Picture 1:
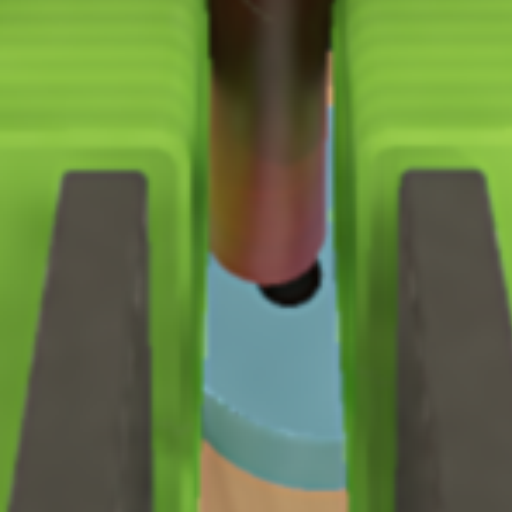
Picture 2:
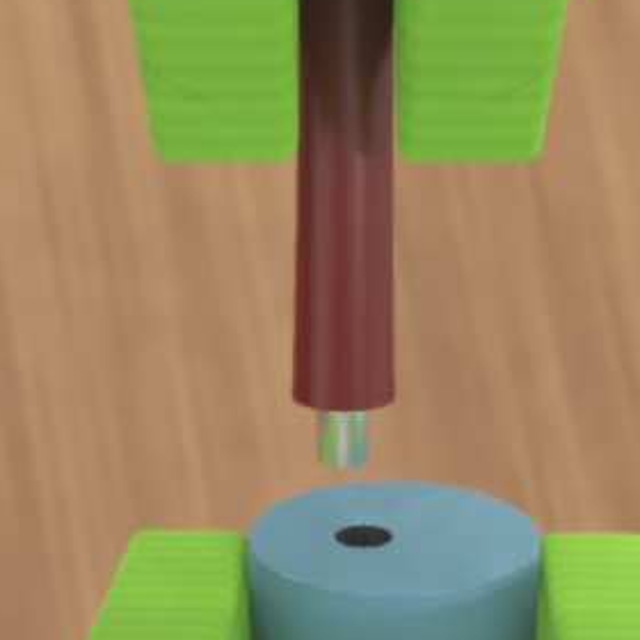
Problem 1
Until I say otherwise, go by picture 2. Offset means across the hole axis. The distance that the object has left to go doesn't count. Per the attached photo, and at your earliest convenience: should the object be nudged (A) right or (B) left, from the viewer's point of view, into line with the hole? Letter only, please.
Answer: A
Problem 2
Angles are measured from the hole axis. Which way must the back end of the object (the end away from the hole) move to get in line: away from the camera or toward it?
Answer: Toward it
